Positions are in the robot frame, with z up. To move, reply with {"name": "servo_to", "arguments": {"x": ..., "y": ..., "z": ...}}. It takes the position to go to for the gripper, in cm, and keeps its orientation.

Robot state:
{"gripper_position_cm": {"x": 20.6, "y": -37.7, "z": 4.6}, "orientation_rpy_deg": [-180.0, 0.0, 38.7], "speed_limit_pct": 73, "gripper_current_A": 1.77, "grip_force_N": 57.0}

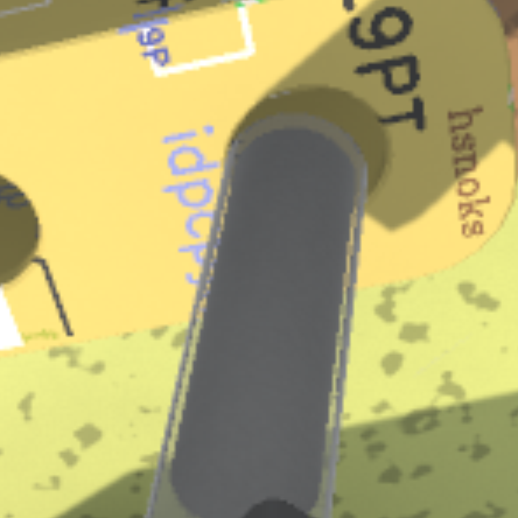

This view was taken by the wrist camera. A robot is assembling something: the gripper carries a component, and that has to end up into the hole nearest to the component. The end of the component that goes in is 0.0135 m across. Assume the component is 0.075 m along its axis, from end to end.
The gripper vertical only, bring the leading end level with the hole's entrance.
{"name": "servo_to", "arguments": {"x": 20.6, "y": -37.7, "z": 4.2}}

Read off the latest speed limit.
73%
